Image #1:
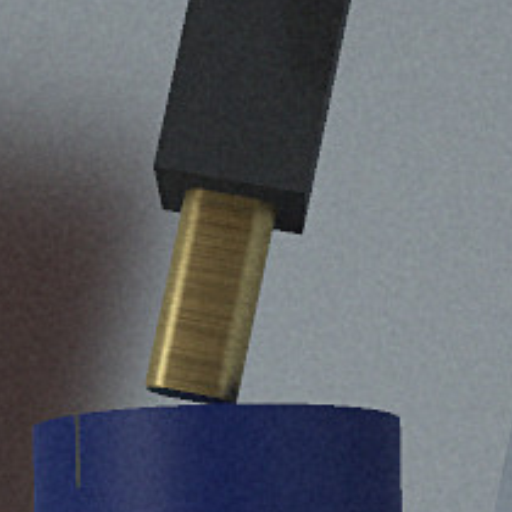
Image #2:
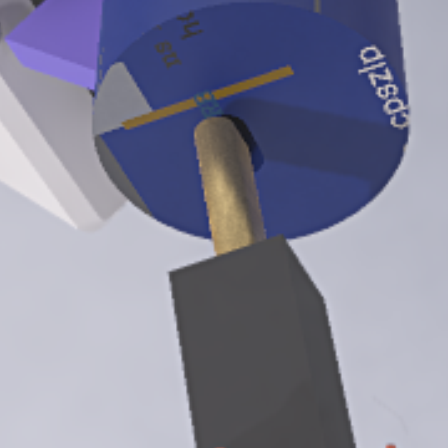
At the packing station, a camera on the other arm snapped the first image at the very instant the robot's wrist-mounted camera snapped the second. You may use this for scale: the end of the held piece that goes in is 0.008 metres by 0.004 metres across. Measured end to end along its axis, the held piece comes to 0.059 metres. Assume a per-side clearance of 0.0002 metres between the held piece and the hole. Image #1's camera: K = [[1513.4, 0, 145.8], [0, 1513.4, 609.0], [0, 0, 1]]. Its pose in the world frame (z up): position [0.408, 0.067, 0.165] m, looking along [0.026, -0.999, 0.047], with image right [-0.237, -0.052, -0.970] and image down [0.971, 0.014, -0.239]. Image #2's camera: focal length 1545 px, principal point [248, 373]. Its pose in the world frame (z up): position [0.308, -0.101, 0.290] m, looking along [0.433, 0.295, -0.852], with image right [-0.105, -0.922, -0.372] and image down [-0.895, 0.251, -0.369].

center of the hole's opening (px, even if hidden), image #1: [226, 422]
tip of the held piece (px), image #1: [189, 396]
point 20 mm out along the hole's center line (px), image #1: [221, 184]
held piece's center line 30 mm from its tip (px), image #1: [261, 54]
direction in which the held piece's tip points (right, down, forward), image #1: [-0.20, 0.98, -0.05]
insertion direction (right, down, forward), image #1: [0.02, 1.00, 0.01]
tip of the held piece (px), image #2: [221, 140]
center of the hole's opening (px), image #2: [234, 145]
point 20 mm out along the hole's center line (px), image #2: [233, 294]
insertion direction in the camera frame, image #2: [0.00, -0.77, 0.64]
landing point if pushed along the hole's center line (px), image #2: [221, 124]
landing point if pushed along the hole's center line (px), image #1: [190, 423]
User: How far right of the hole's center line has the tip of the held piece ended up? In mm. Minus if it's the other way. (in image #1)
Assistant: -3.0
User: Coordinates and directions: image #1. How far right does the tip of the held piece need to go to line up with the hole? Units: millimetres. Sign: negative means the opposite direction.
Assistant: 3.0
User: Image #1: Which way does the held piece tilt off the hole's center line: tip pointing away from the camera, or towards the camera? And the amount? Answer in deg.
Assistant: towards, 4°
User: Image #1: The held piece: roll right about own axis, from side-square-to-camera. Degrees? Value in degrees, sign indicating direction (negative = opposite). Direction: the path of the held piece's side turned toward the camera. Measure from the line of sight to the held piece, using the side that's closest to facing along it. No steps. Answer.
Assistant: -5
